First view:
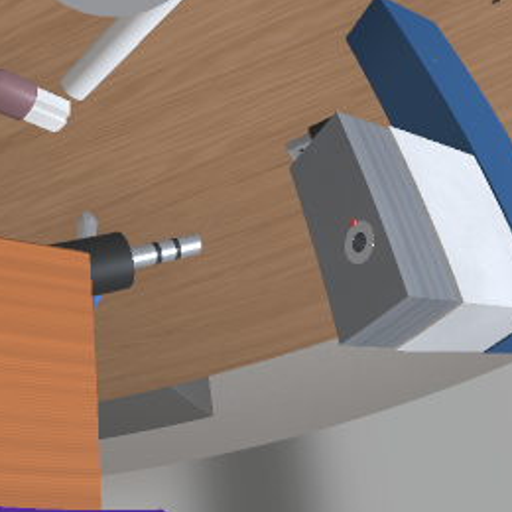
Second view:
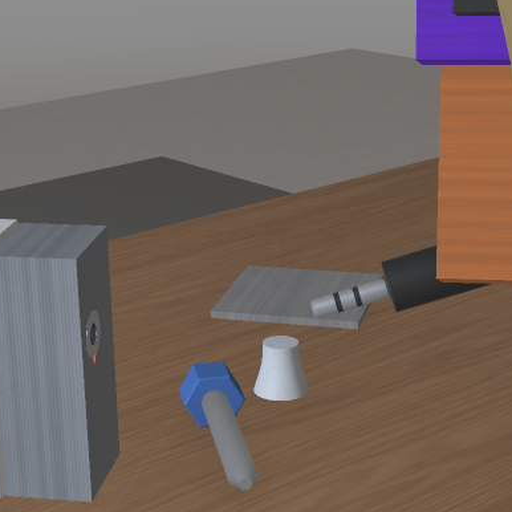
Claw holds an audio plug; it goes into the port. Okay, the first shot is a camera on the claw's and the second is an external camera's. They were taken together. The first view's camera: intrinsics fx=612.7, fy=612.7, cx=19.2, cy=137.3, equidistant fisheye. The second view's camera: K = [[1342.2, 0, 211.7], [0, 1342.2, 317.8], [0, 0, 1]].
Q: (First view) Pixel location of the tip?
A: [198, 243]
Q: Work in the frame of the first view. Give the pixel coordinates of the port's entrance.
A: [359, 242]
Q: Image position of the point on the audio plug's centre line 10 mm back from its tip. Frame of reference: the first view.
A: [144, 255]
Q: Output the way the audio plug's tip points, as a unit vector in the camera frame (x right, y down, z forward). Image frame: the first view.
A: [0.96, -0.13, 0.23]
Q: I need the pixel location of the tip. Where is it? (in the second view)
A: [312, 309]
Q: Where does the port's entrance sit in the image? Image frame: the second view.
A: [93, 334]
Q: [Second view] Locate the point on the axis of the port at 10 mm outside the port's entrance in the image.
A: [145, 336]
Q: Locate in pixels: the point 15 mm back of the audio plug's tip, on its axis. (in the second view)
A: [394, 285]
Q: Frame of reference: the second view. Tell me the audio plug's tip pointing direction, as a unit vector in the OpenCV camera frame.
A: [-0.95, 0.29, 0.09]
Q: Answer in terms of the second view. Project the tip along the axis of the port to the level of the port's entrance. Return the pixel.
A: [91, 300]
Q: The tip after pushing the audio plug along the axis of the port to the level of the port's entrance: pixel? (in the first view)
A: [367, 270]
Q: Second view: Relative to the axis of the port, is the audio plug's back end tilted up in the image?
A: Yes
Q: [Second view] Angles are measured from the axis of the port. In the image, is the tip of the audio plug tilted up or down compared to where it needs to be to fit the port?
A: down
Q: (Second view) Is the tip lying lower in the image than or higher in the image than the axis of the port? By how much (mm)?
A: 6.2 mm higher
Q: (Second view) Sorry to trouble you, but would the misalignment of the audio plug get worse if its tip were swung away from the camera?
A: No
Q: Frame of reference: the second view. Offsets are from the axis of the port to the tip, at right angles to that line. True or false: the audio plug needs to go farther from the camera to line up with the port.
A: True
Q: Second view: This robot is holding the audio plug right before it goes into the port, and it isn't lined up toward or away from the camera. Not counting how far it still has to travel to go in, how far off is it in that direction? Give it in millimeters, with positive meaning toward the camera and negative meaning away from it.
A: +2.1 mm
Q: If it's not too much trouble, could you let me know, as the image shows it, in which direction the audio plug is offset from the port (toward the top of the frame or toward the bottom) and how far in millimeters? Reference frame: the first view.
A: Toward the bottom of the frame, 5.3 mm
